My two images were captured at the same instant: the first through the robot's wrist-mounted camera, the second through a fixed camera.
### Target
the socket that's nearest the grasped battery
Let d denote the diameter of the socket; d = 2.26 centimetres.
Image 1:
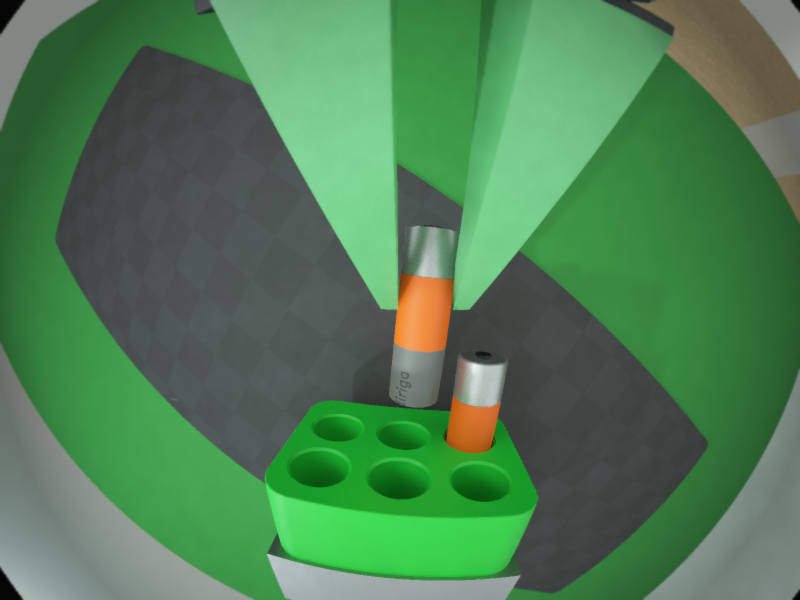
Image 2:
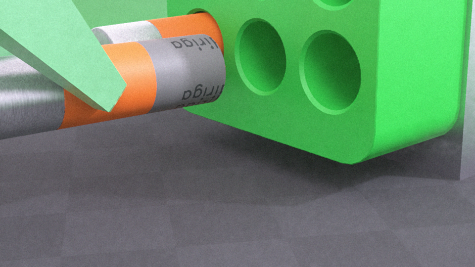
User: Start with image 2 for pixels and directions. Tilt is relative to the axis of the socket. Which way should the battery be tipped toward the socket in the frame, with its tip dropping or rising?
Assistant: rising
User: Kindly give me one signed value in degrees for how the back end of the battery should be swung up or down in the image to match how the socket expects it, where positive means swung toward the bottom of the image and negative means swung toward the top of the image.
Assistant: +2.0°
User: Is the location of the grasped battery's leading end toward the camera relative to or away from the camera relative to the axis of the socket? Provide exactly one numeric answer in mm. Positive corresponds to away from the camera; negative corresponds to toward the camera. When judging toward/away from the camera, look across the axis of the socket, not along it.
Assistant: 3.0
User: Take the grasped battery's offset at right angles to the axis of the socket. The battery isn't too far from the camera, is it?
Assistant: Yes, it is.
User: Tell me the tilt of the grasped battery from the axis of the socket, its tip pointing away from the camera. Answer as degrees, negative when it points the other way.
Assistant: -1.1
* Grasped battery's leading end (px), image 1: (413, 396)
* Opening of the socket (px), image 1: (403, 434)
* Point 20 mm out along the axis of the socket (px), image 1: (406, 395)
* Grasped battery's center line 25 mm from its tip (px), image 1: (420, 341)
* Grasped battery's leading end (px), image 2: (205, 68)
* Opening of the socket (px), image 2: (259, 57)
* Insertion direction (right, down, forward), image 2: [0.77, -0.20, 0.61]
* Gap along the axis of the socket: 19.3 mm
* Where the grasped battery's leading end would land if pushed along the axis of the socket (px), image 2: (253, 59)
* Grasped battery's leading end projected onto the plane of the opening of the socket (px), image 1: (409, 433)
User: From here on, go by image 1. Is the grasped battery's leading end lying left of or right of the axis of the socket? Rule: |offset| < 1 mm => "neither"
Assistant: Right
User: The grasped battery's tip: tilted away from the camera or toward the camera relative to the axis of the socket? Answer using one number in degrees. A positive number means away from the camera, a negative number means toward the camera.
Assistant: 1.6
